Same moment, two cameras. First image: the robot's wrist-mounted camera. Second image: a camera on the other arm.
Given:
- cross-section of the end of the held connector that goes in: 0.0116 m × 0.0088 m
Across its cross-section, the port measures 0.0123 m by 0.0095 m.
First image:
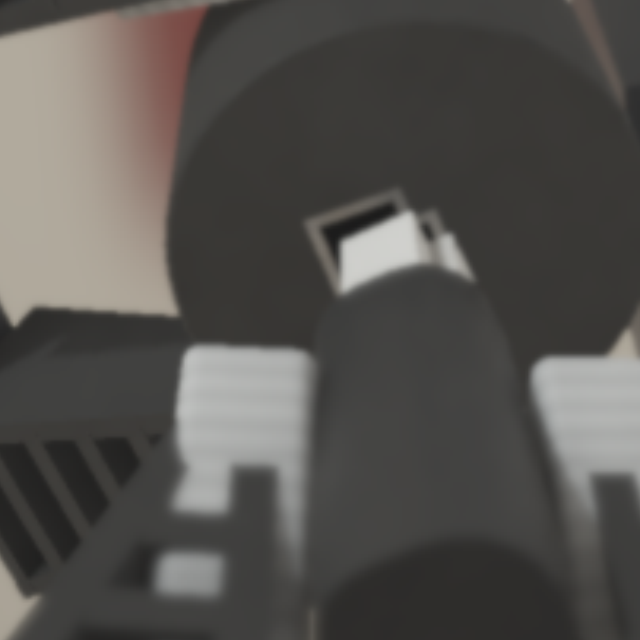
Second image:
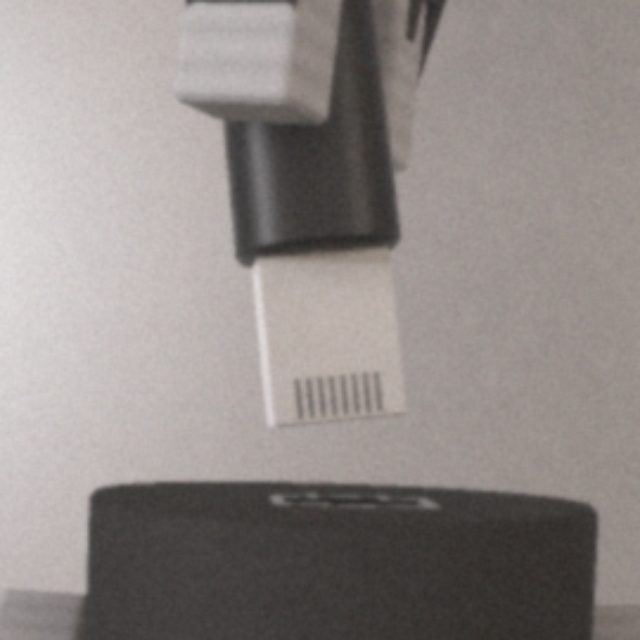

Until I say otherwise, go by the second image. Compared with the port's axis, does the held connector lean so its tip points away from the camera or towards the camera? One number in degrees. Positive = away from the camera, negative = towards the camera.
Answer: -1
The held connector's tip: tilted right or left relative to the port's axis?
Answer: right
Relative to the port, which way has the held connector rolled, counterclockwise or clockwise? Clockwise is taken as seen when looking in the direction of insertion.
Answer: counterclockwise
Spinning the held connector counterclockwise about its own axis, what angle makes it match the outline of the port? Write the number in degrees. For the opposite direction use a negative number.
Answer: -4
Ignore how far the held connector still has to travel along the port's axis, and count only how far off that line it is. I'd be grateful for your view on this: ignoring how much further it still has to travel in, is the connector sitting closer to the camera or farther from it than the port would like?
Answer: farther
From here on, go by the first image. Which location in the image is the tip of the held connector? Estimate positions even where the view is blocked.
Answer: [404, 282]
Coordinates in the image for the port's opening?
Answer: [379, 268]
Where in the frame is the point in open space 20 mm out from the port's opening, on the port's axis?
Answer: [393, 386]
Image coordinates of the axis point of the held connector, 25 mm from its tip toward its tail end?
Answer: [419, 408]
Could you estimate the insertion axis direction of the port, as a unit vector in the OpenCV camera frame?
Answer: [-0.05, -0.28, 0.96]
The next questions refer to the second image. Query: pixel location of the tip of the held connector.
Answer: [335, 421]
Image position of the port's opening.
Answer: [353, 502]
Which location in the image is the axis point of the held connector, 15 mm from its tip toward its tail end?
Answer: [318, 255]
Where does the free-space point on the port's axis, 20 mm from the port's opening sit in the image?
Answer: [360, 273]
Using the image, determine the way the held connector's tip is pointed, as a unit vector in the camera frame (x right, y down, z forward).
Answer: [0.10, 0.99, -0.14]
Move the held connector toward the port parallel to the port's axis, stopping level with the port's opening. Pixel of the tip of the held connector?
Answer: [332, 499]
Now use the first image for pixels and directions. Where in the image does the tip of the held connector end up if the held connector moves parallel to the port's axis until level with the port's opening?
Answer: [399, 244]
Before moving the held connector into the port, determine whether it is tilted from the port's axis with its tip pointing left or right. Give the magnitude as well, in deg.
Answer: 1° right
